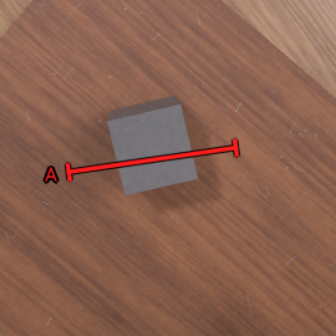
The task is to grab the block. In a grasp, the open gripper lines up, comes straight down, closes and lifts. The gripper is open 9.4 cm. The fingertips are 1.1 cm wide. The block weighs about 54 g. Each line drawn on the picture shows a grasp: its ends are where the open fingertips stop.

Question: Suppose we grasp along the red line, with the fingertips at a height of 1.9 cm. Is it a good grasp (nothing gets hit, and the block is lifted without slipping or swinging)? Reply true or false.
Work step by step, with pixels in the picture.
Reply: Open fingertips: [68, 171] and [235, 147]
Way in: clear.
The fingers overlap it by 1.9 cm from their tips.
Width at the pads: 3.9 cm
Once gripped, the pads press on it head-on.
Weight: about 54 g
Center of mass: [151, 142], 1.0 cm horizontally from the middle of where it's gripped
The pads can hold that.
Answer: true
